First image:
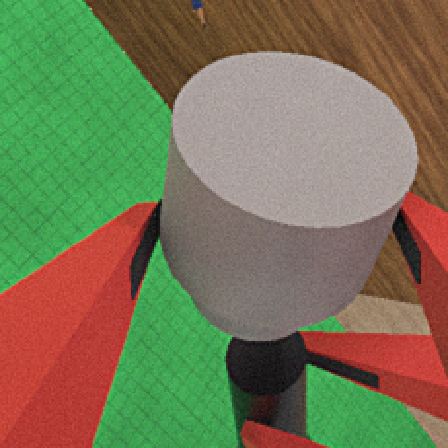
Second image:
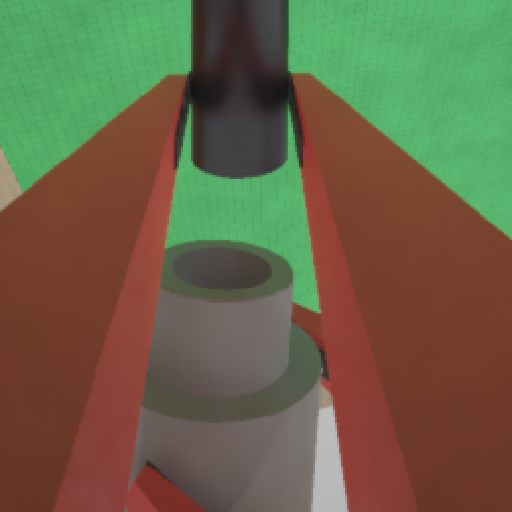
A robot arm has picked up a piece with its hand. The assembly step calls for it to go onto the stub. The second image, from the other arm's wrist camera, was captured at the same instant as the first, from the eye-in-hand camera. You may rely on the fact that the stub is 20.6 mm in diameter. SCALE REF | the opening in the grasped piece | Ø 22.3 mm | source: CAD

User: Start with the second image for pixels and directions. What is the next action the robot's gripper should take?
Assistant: Tilt the piece's tail end 5° right and 12° away from the camera, pivoting on its leading end. Shift the piece 3.6 mm right and 3.0 mm towards the camera. Then guide it straight on.
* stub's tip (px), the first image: (266, 354)
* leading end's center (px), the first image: (256, 274)
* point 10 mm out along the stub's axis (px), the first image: (264, 332)
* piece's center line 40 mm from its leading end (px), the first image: (290, 154)
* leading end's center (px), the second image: (222, 267)
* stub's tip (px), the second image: (239, 155)
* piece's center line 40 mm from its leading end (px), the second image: (205, 463)
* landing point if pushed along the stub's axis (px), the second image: (222, 149)
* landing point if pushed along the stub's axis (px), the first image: (261, 337)
